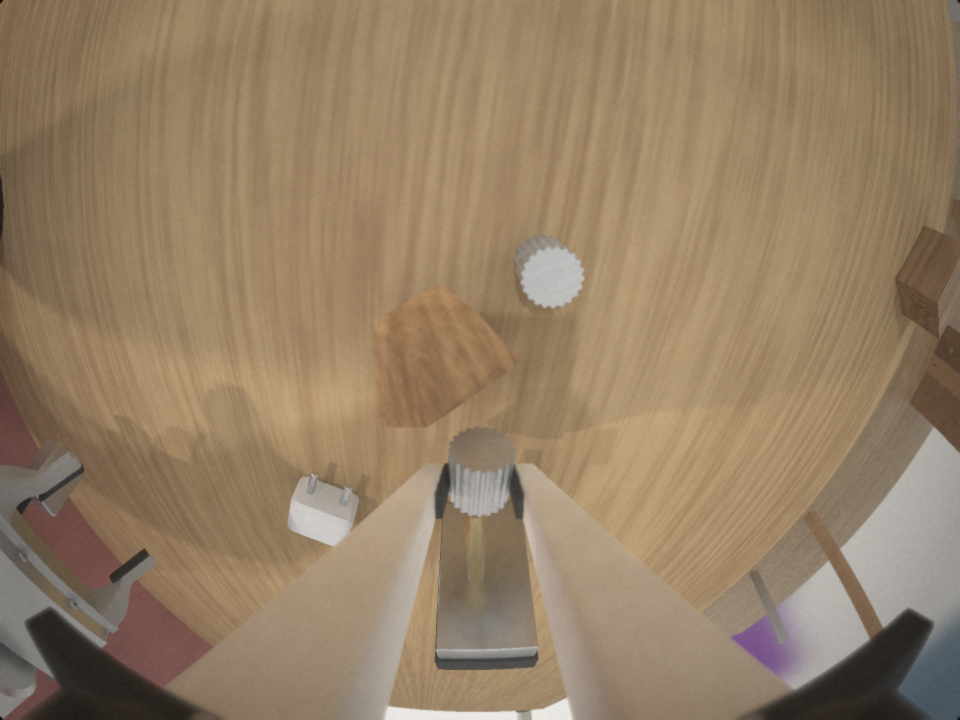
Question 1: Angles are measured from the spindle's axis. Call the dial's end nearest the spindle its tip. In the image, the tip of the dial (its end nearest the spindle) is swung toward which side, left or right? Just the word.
left
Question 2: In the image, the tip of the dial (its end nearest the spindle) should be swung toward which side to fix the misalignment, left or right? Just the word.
right
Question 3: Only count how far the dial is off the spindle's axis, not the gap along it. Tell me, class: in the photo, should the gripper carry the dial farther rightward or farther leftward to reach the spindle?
It should carry it farther leftward.
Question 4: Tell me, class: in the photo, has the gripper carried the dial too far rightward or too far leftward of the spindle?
It has carried it too far rightward.
